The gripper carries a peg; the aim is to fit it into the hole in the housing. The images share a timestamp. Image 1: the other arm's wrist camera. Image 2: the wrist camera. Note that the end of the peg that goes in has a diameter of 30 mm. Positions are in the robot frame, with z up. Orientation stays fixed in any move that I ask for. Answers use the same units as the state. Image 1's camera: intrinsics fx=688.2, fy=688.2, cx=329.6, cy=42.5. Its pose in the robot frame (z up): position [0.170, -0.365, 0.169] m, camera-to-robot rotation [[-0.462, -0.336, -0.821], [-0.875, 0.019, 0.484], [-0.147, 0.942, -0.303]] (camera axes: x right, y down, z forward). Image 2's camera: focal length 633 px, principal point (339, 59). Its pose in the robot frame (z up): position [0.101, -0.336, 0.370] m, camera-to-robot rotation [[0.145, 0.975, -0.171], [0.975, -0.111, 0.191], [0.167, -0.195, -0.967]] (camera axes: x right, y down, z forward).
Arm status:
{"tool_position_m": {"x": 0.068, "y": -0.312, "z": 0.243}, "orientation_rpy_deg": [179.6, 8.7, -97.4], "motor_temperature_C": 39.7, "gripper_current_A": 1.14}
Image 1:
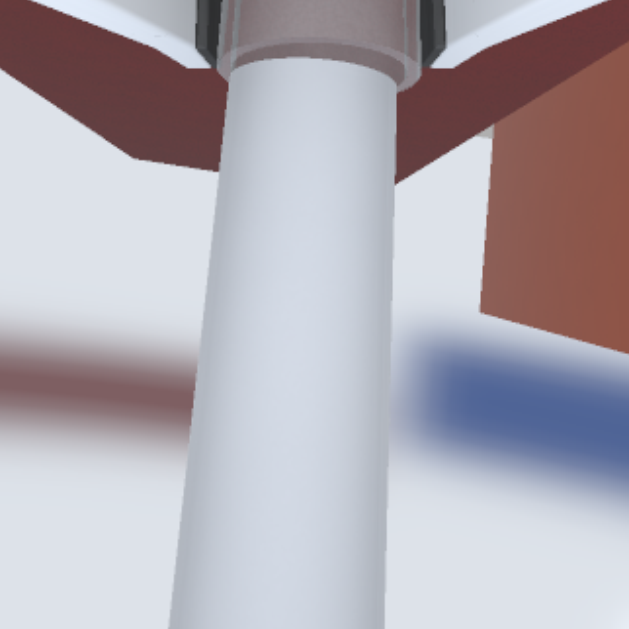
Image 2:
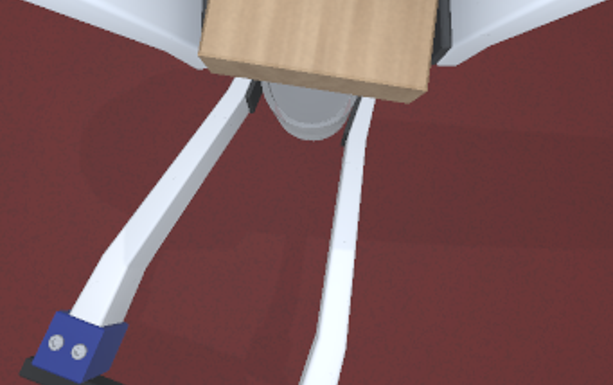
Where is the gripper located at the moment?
{"x": 0.068, "y": -0.312, "z": 0.243}

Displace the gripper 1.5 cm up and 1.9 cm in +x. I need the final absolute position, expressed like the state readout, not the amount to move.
{"x": 0.087, "y": -0.312, "z": 0.258}
